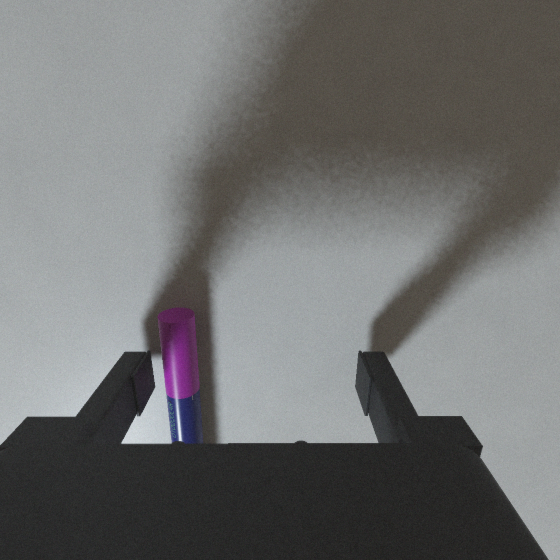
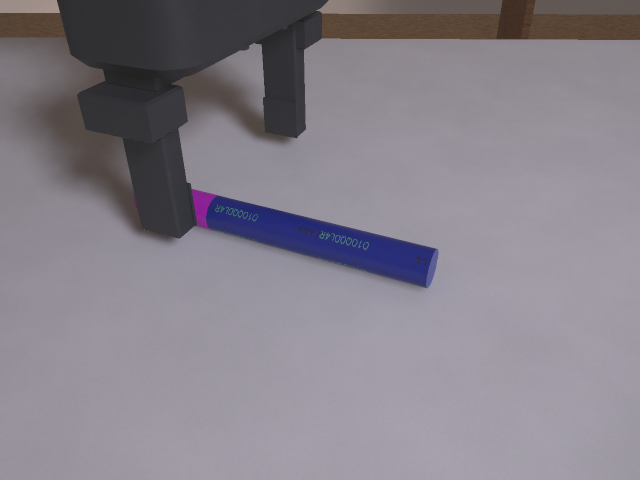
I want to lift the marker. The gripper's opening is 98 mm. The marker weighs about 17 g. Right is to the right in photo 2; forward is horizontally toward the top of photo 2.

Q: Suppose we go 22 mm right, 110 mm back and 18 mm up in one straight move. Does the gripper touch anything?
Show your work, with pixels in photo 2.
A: Path of the gripper's tip: (235, 172) to (256, 280)
Height above the table: 9 mm to 27 mm
Nothing is in the way.
Answer: No
